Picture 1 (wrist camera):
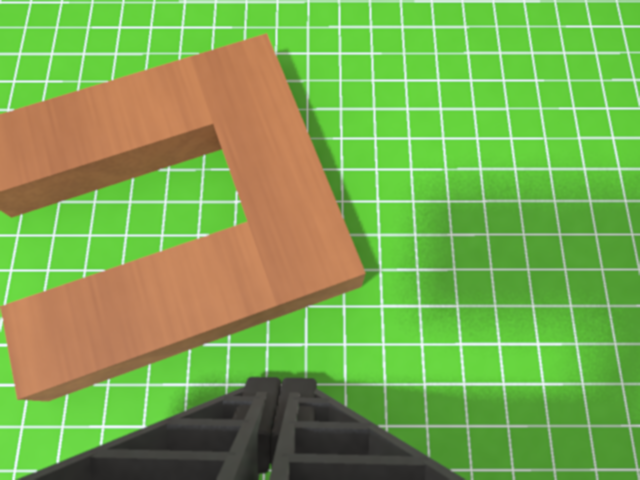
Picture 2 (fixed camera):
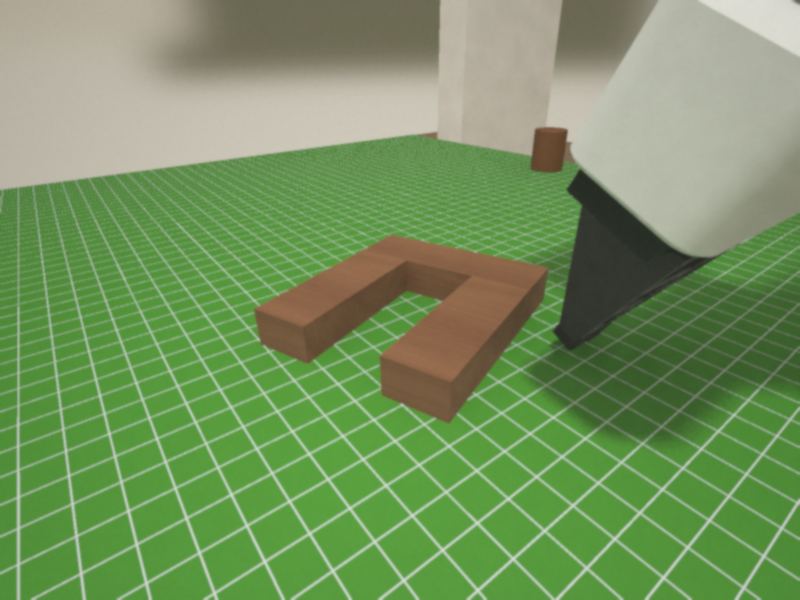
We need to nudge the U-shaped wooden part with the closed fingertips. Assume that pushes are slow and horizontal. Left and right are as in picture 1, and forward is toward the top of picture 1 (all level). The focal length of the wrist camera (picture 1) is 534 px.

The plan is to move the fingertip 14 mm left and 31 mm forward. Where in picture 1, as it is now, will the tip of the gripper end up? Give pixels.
(233, 275)

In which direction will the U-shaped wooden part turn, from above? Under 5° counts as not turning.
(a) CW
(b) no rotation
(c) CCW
b
